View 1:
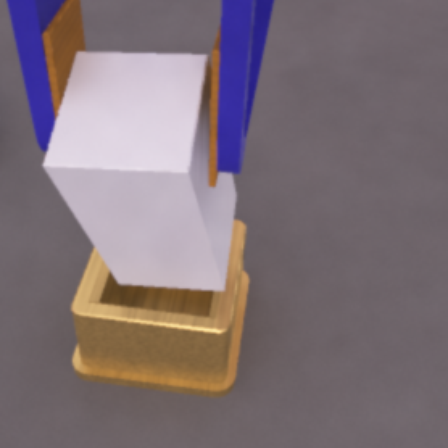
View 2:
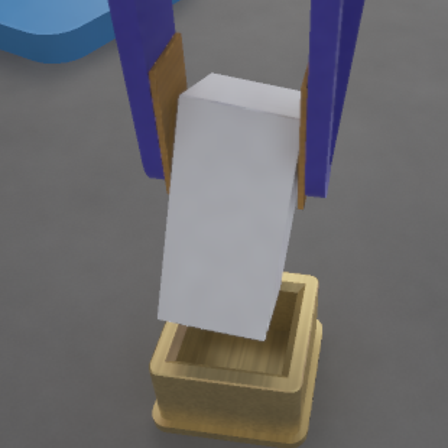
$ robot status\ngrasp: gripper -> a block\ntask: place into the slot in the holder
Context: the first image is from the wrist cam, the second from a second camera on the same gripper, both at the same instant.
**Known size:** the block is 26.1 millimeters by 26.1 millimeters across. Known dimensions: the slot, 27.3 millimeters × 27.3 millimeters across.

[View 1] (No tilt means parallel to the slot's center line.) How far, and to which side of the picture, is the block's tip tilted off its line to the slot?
10° to the right
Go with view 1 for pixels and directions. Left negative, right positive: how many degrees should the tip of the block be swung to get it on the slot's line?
-10°
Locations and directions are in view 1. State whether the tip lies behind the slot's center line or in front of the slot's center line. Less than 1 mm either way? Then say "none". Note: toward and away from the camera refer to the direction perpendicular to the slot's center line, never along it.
none
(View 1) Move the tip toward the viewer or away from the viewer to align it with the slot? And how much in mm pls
0 mm
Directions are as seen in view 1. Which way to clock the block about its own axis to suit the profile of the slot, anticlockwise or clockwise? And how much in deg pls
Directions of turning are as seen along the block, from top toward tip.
0°
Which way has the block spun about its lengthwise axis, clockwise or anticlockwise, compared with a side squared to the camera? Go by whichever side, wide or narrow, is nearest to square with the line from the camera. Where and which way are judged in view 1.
clockwise
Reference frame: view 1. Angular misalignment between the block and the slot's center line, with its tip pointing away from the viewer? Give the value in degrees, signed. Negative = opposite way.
18
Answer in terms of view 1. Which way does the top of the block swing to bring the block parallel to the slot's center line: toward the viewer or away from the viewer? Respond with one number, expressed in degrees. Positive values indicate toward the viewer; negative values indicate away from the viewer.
-18
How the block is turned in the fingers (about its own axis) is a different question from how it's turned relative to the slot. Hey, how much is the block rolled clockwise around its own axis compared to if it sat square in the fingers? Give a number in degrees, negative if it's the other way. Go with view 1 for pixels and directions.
-1
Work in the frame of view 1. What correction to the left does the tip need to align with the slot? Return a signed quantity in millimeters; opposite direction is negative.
4
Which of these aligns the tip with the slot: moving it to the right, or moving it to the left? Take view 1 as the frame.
left
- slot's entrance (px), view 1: (164, 262)
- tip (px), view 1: (179, 239)
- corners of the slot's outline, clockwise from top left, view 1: (125, 220), (224, 232), (209, 311), (98, 297)
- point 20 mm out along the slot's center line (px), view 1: (162, 205)
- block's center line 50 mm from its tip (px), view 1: (134, 123)
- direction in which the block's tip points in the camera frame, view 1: [0.09, 0.49, 0.86]
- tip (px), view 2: (223, 303)
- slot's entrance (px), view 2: (239, 320)
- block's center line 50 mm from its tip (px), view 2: (250, 116)
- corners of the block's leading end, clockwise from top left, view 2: (187, 269), (279, 288), (264, 342), (157, 320)
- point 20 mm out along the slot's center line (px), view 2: (236, 269)
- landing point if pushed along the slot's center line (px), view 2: (225, 322)
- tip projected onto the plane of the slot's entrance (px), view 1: (179, 261)
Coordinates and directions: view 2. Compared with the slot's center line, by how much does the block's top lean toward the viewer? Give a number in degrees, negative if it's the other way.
-17
